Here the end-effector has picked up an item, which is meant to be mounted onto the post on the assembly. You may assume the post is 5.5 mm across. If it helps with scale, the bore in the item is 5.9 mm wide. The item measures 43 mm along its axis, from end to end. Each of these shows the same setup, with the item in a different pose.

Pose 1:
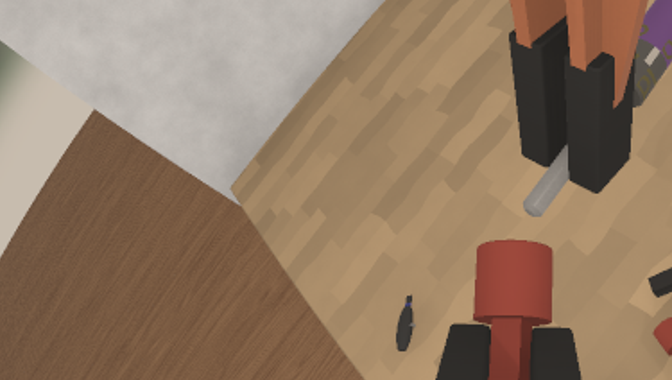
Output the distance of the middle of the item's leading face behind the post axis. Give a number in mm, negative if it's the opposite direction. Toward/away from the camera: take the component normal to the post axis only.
-5

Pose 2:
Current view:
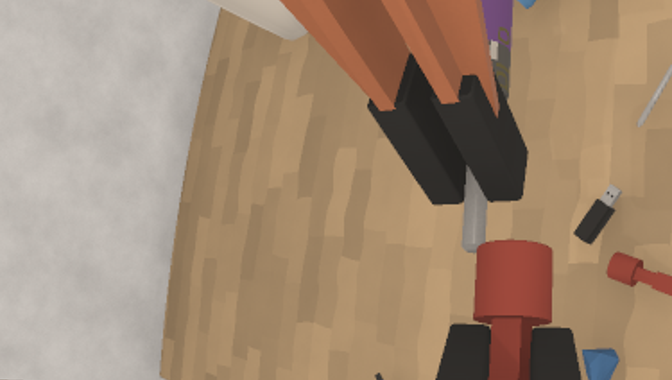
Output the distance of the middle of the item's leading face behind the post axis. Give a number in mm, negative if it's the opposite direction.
-6

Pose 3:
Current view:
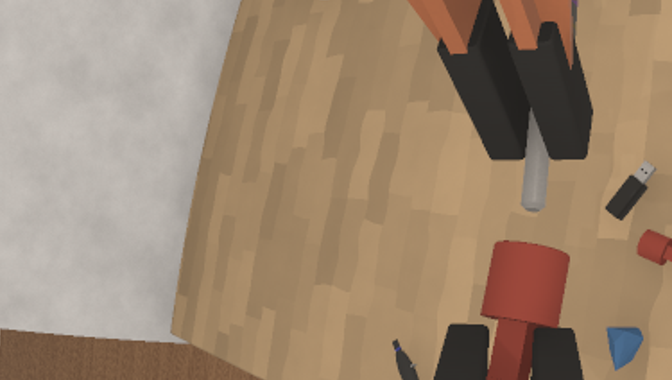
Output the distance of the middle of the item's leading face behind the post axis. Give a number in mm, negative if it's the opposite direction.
+1

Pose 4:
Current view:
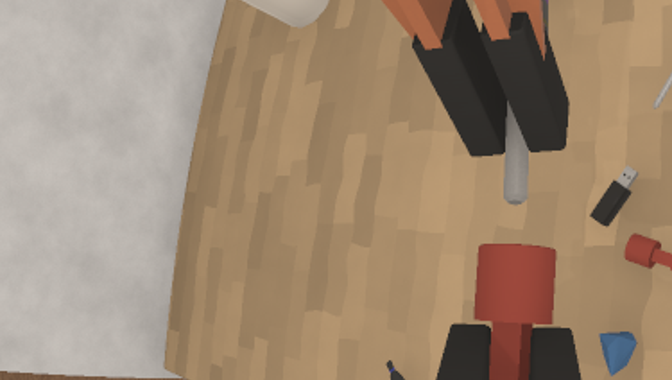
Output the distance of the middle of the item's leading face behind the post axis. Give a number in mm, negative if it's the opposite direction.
-1

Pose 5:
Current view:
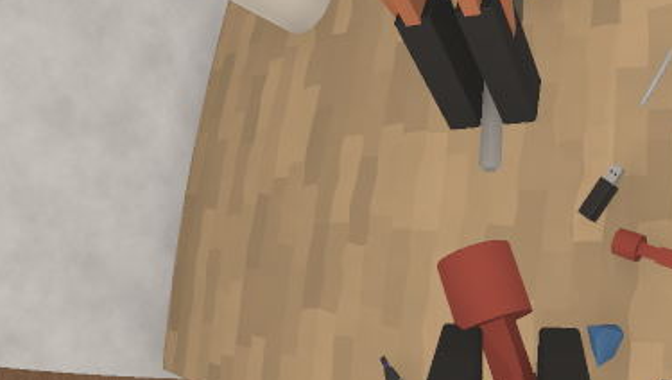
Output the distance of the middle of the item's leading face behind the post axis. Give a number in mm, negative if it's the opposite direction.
-6
